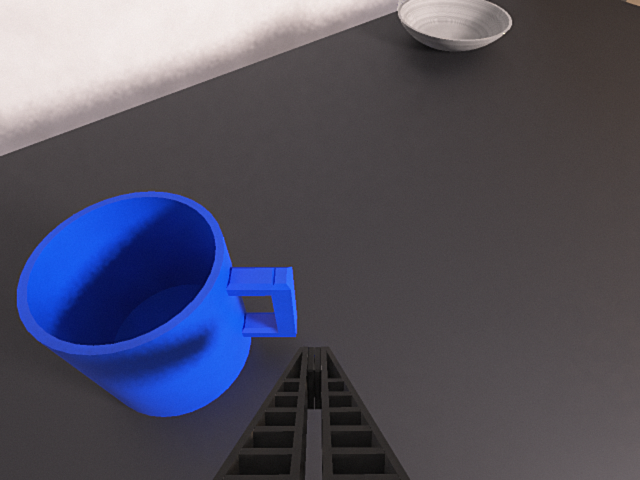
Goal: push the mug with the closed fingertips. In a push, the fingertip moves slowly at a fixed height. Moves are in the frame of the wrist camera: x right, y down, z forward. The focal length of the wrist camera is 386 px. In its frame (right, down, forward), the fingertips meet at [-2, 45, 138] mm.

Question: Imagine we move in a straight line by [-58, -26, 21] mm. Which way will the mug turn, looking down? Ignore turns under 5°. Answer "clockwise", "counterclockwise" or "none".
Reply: none
